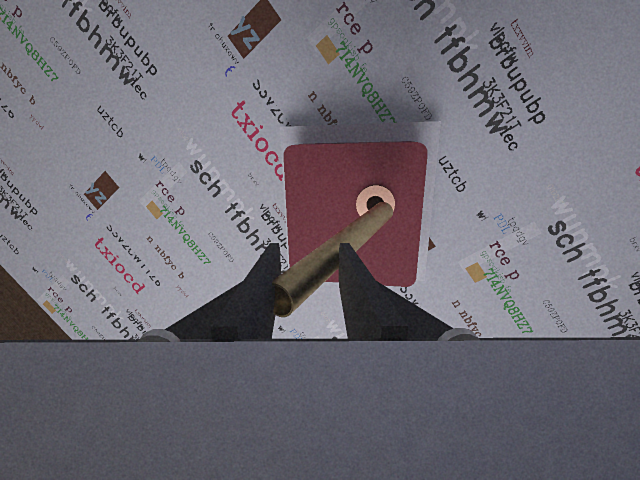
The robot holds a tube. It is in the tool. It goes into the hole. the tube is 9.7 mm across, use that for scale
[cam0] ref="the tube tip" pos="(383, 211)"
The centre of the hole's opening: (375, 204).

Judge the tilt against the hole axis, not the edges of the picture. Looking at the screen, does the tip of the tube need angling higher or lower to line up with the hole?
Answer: Lower
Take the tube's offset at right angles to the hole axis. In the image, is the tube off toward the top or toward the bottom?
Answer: Top
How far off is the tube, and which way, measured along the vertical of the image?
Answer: 2.8 mm toward the top
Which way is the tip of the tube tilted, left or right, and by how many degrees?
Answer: Right, 18 degrees
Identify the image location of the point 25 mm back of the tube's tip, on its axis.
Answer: (365, 226)
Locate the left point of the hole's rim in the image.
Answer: (366, 204)
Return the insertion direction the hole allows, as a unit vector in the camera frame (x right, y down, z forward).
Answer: [0.19, -0.32, 0.93]
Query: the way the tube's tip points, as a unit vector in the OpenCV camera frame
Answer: [0.49, -0.32, 0.81]
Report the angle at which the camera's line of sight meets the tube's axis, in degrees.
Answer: 22
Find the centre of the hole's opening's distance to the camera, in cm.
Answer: 18.3 cm
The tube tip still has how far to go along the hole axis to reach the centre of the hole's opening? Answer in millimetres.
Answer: Hard to tell when looking along the axis: probably 24 to 43 mm. A side view would settle it.
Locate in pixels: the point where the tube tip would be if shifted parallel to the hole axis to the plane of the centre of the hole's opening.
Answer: (382, 200)
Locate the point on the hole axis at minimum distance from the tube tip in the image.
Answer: (375, 216)
